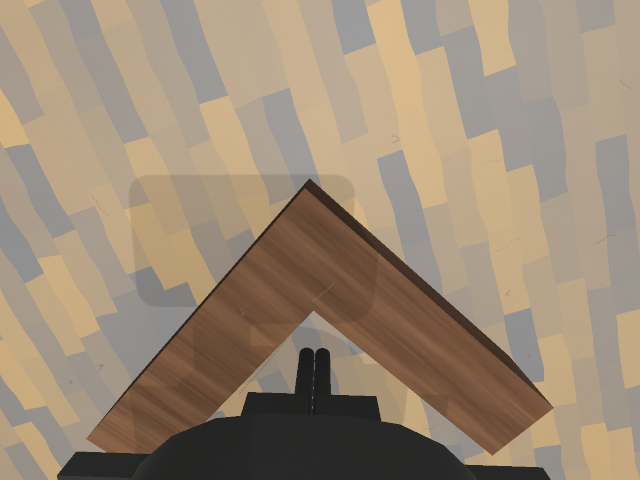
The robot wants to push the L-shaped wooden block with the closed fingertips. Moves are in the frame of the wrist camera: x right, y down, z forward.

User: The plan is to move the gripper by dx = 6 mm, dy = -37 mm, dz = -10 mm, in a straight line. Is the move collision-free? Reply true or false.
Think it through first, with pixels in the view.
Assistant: Path of the gripper's tip: (314, 361) to (334, 250)
Height above the table: 9 mm to 9 mm
After 16 mm, a finger hits the L-shaped wooden block at (336, 328).
Answer: false
